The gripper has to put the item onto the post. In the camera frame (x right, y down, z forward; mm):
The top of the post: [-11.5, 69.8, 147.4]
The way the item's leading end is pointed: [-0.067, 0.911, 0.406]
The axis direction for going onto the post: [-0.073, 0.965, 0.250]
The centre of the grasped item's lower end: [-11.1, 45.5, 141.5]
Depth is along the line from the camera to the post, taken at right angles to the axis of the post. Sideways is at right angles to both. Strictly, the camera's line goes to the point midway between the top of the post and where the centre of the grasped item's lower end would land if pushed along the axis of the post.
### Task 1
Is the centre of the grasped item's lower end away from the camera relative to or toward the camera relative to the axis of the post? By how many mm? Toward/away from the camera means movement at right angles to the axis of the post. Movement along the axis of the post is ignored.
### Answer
away, 0.4 mm
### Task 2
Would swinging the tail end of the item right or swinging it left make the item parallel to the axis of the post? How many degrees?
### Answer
right, 1 degree
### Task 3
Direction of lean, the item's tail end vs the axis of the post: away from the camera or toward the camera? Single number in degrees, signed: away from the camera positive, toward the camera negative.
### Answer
-9
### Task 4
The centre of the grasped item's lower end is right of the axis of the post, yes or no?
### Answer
no
